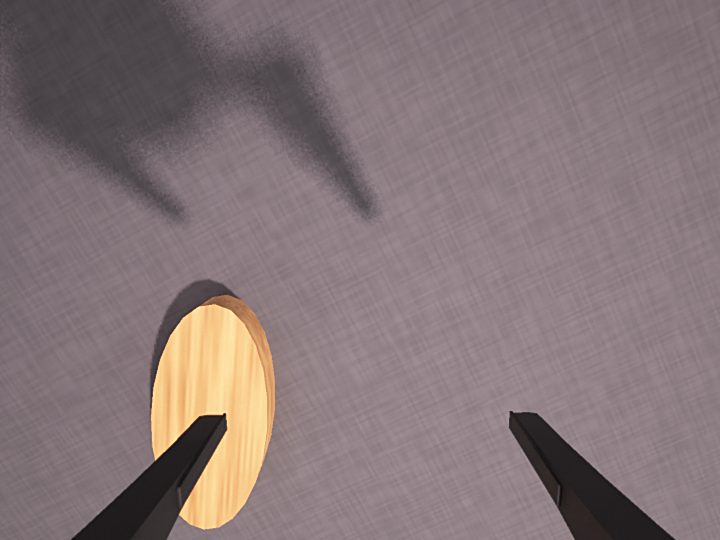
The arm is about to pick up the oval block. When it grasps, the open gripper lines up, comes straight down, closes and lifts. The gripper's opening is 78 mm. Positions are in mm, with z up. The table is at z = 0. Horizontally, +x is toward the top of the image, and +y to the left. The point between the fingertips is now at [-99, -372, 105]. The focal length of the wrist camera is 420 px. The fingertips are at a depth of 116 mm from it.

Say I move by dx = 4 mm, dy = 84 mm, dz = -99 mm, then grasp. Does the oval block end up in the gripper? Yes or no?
No

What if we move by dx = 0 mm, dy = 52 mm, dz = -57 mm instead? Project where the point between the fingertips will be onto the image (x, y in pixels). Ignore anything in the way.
[239, 344]
